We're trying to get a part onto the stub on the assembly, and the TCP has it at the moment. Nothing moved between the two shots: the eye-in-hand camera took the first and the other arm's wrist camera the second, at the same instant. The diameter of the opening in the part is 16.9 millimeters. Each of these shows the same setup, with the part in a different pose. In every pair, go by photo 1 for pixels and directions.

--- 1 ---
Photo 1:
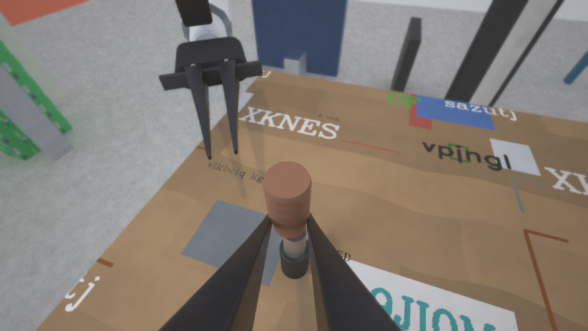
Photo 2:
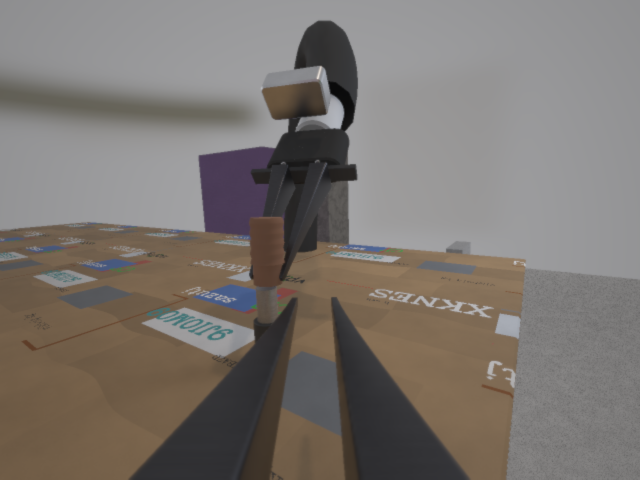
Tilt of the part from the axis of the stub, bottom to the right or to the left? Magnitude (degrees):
right, 1 degree
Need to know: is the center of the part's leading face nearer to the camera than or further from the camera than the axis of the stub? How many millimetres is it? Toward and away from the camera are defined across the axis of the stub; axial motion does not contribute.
further, 3.0 mm
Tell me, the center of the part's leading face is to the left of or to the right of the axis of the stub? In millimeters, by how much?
left, 3.1 mm
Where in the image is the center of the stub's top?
[294, 230]
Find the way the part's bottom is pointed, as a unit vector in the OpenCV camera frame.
[0.01, 0.64, 0.77]

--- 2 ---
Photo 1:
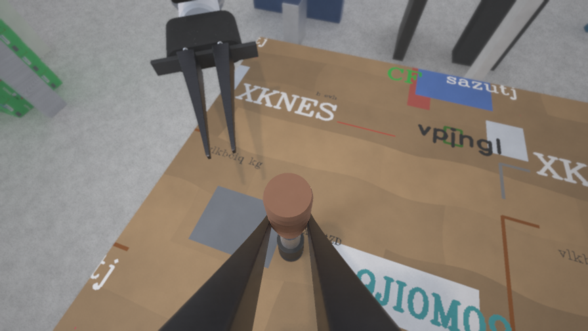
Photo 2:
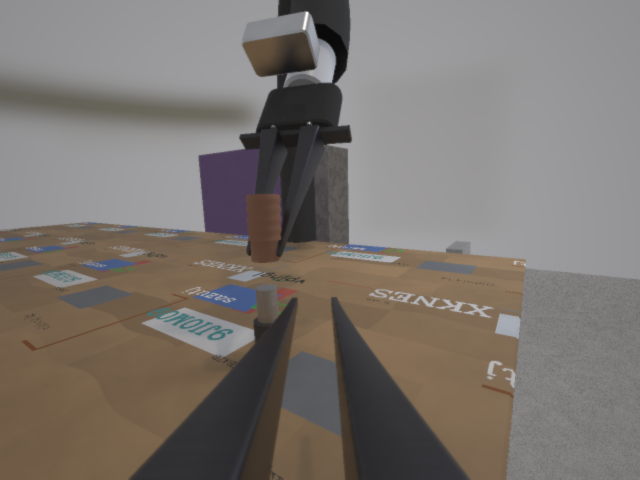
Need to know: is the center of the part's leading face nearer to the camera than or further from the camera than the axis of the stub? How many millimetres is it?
nearer, 1.9 mm
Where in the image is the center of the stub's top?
[290, 229]
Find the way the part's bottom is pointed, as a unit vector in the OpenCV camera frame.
[0.00, 0.48, 0.88]

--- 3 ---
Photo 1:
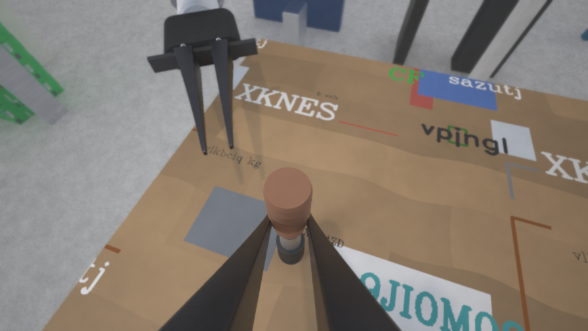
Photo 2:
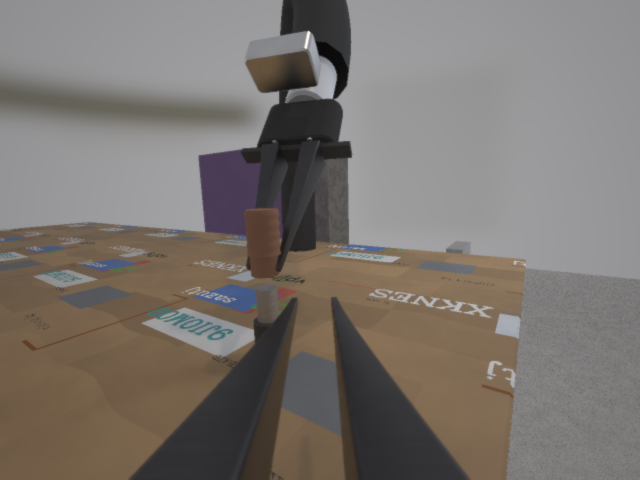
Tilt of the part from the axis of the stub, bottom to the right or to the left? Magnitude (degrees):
0 degrees
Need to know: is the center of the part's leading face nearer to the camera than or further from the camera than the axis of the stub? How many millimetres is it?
0.0 mm
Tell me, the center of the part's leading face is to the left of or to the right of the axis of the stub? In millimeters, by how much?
0.0 mm
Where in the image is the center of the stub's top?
[289, 228]
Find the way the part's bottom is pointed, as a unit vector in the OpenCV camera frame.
[0.00, 0.55, 0.83]

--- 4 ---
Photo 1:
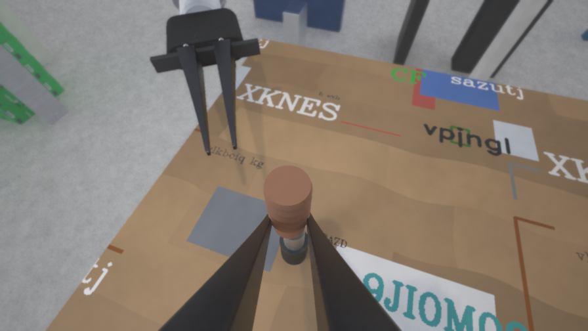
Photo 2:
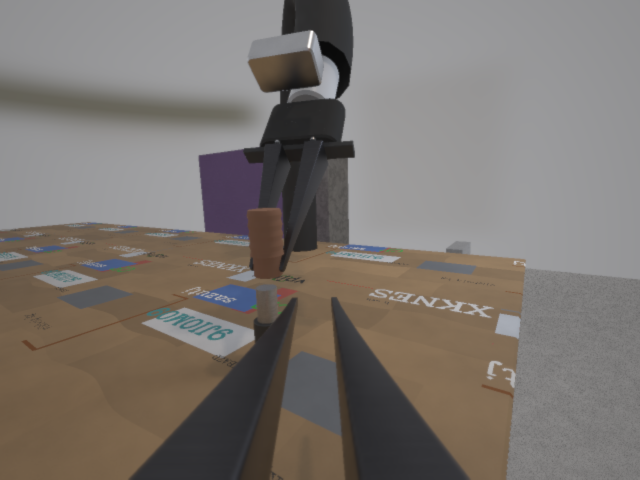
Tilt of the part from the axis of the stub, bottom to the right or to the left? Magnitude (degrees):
0 degrees
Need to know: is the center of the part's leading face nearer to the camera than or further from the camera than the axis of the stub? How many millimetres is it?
further, 0.3 mm
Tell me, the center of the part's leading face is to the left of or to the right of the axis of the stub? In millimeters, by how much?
left, 2.7 mm
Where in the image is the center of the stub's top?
[293, 228]
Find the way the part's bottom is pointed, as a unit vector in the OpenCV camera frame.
[0.00, 0.58, 0.82]
